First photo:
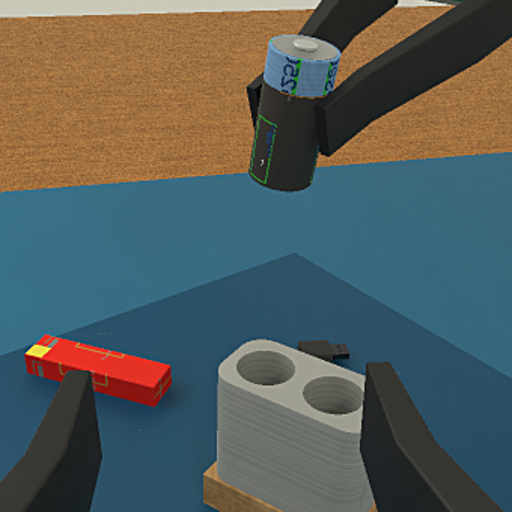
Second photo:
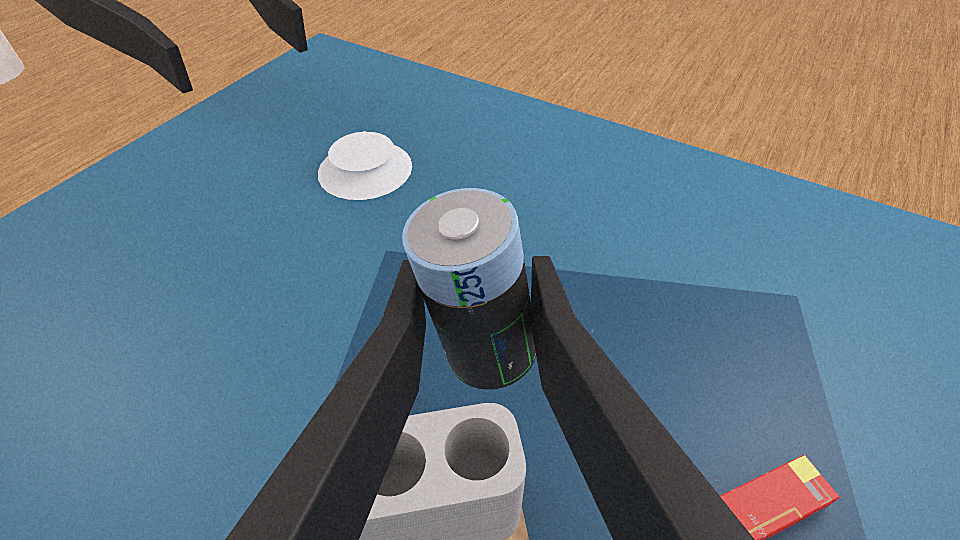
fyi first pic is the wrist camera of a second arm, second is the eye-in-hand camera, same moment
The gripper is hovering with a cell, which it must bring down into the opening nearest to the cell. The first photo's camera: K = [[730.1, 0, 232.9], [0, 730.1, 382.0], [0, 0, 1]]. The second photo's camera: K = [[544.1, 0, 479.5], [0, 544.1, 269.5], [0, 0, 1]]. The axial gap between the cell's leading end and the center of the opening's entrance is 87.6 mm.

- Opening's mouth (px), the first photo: (265, 367)
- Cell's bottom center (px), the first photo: (280, 176)
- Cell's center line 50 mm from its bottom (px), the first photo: (305, 47)
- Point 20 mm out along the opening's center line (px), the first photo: (268, 331)
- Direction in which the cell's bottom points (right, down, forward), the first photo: [-0.13, 0.72, 0.68]
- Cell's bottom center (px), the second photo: (492, 349)
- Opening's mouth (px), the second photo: (476, 447)
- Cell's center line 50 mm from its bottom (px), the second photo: (458, 225)
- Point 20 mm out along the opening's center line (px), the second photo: (475, 426)
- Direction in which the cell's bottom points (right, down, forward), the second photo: [0.16, 0.65, 0.74]
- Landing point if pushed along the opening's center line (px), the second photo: (491, 468)
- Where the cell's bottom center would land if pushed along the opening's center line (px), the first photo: (268, 354)

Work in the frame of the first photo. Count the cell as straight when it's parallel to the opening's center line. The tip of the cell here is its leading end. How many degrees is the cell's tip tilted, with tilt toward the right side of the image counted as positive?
-7°

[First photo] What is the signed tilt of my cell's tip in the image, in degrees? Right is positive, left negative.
-7°

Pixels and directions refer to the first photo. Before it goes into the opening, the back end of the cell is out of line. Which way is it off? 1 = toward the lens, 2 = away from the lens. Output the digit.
1

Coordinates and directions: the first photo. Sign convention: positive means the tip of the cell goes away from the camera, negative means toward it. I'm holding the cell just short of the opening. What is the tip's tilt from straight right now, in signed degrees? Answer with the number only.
5

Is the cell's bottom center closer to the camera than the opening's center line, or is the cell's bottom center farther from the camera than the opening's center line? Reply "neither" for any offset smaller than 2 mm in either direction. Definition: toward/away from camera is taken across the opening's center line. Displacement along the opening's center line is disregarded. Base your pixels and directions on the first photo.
Farther

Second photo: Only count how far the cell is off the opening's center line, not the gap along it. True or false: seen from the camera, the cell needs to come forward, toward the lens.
False

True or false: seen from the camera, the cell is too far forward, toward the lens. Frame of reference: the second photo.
True

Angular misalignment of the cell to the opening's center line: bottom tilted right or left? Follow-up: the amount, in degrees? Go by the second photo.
Right, 9°
